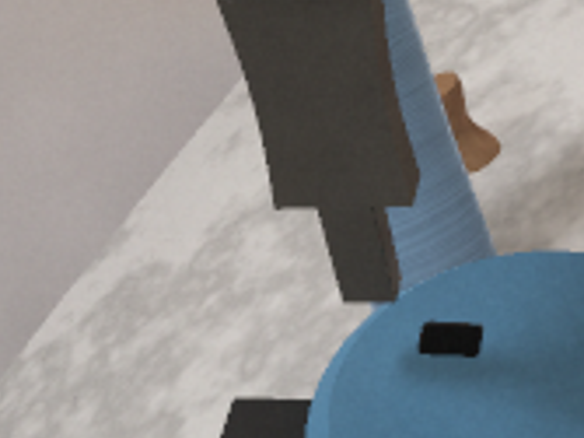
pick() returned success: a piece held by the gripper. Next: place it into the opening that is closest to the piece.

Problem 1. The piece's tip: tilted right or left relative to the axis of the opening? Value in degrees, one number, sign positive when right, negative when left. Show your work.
Tip at (372, 291)
20 mm back along its center line: (323, 93)
If it were straight, that would be at (338, 97)
The difference has a component of 14.3 px left
At about 13.62 px/mm, that's 14.3 / 13.62 = 1.0 mm
Its tail end leans asin(1.0 / 20) = 3° that way, so its tip points right
=> +3
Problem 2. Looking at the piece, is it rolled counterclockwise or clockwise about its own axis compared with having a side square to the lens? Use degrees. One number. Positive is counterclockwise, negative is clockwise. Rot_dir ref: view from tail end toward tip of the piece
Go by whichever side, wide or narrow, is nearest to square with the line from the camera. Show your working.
Across its tip, its midline runs from (345, 291) to (399, 291)
Square to the camera, that would run from (345, 298) to (399, 284)
So it's rolled about 20° clockwise
=> -20
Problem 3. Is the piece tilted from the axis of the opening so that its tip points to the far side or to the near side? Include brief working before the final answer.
Tip at (372, 291)
20 mm back along its center line: (323, 93)
If it were straight, that would be at (338, 97)
The difference has a component of 7.2 px to the far side
At about 8.08 px/mm, that's 7.2 / 8.08 = 0.9 mm
Its tail end leans asin(0.9 / 20) = 3° that way, so its tip points to the near side
=> near side
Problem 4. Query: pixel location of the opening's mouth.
(450, 338)
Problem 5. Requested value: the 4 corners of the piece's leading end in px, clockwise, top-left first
(349, 278), (402, 278), (396, 303), (342, 304)
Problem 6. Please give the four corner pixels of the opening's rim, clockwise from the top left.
(424, 322), (483, 325), (477, 356), (417, 352)
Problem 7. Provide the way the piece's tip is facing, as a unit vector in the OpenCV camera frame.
[0.06, 0.76, 0.64]
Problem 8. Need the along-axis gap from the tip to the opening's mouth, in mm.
8.1 mm
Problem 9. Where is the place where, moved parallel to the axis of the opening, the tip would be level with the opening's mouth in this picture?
(385, 356)
